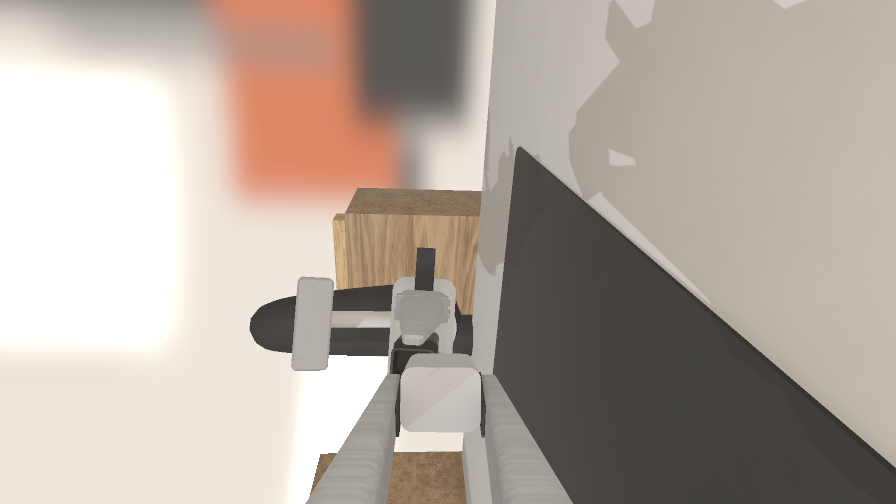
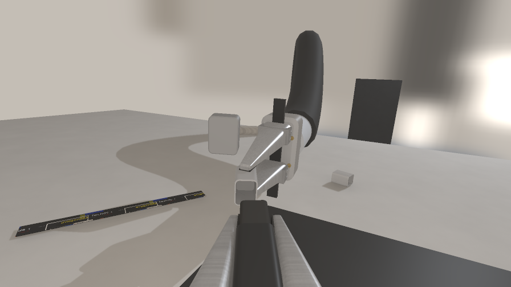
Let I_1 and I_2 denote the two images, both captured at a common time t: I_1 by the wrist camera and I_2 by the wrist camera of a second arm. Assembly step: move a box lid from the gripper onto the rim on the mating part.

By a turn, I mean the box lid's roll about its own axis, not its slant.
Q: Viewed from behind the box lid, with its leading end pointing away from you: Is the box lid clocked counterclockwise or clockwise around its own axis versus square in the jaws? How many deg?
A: 0 degrees

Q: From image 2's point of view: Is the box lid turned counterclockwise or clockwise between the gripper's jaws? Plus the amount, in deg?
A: 0 degrees
